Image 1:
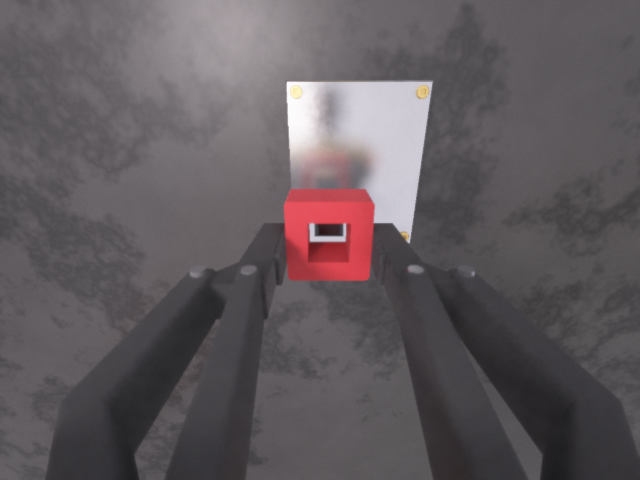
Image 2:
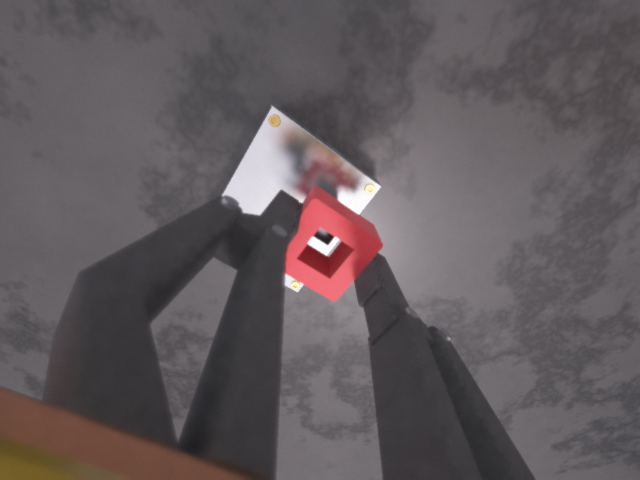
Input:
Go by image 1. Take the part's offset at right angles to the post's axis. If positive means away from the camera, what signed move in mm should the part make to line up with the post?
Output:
+1 mm
